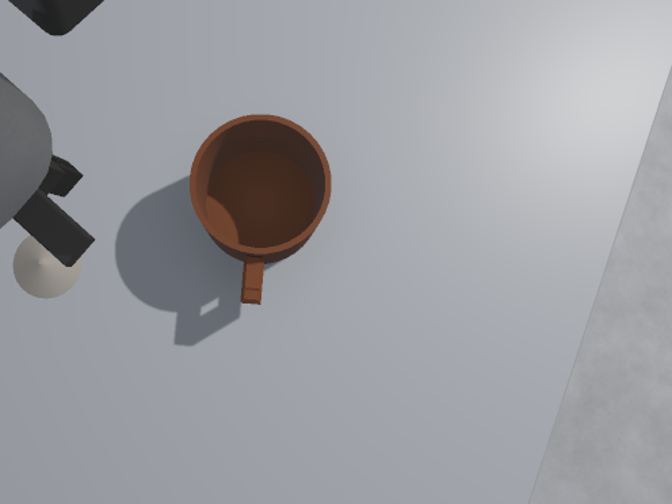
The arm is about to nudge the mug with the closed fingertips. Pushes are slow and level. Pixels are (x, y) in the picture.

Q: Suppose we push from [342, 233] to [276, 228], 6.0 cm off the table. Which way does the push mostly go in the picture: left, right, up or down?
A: left

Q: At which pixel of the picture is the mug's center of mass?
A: [259, 205]

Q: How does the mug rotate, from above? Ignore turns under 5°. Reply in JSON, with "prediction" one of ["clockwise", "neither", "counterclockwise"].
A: {"prediction": "clockwise"}
